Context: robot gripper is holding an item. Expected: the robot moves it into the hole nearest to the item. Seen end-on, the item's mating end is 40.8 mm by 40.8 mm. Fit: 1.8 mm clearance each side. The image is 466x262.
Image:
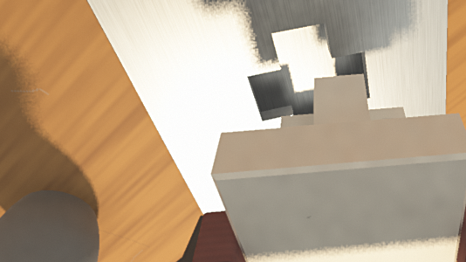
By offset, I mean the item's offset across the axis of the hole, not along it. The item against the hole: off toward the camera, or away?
away
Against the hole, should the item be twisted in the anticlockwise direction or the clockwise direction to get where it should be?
anticlockwise
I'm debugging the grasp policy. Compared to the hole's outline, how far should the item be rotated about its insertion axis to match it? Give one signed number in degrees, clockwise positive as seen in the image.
-4°
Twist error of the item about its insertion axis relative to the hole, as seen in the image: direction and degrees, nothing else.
clockwise 4°
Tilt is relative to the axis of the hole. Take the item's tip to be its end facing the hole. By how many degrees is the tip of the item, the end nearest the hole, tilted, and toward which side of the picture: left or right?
9° to the right
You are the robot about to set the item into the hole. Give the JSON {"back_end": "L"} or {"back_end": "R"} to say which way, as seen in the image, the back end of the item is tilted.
{"back_end": "L"}
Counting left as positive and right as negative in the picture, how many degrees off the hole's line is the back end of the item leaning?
9°
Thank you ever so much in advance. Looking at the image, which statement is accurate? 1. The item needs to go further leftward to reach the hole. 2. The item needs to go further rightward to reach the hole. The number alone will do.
1
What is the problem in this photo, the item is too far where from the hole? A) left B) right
B
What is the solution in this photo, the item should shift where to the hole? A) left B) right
A
